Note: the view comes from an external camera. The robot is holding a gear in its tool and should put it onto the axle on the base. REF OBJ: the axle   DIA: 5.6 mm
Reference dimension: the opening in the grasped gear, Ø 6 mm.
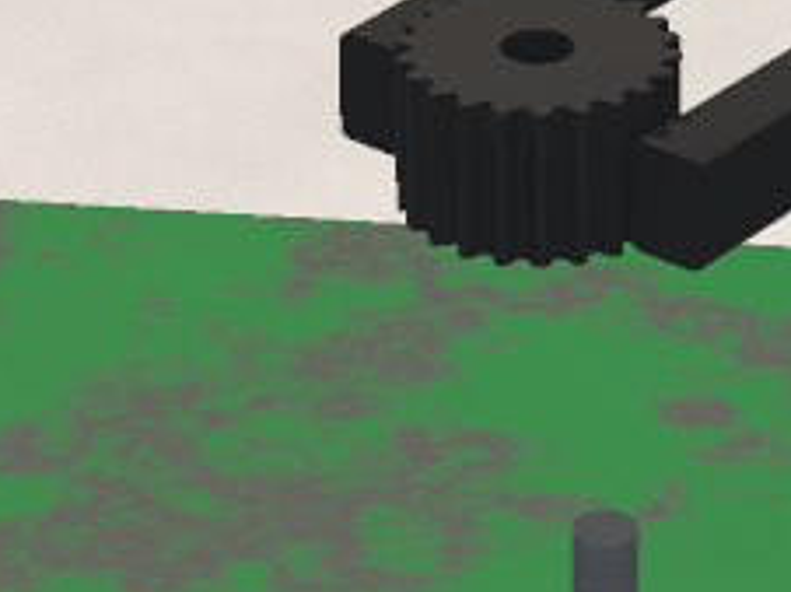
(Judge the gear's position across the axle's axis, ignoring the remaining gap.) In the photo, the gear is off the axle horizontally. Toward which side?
The left side
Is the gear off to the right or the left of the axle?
It's off to the left.
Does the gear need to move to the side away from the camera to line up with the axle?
No
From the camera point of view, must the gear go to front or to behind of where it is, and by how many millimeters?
To front, 3 mm
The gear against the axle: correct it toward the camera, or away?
toward the camera
